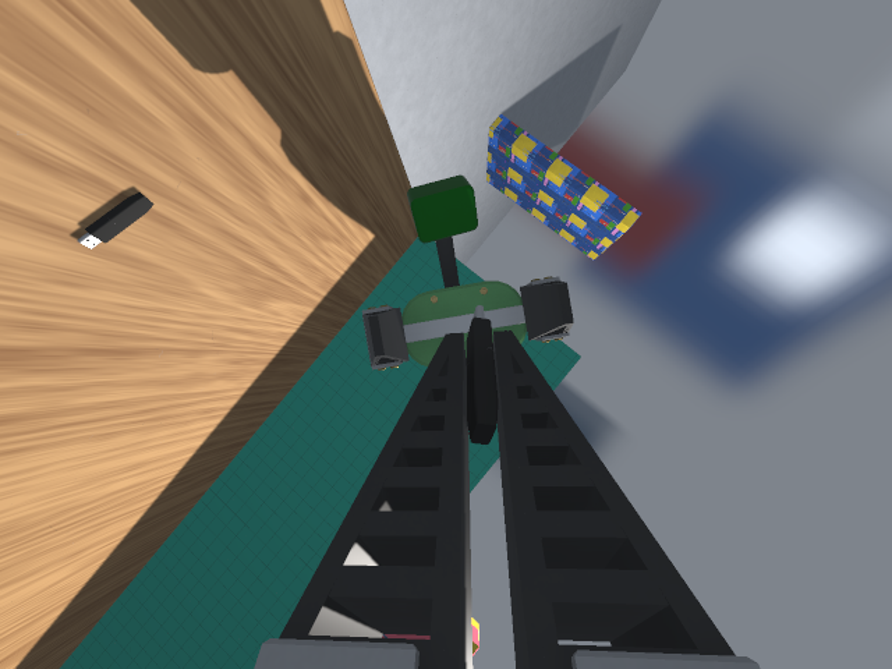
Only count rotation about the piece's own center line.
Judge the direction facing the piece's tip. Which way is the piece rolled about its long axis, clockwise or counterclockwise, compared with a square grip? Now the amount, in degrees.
counterclockwise, 14°

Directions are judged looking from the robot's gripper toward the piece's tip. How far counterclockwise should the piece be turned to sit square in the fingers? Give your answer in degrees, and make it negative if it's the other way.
14

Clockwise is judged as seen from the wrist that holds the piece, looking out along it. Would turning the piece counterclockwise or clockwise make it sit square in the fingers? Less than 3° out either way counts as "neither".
counterclockwise

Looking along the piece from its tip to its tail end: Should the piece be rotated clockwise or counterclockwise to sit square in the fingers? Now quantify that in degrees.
clockwise, 14°

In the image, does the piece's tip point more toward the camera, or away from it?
away
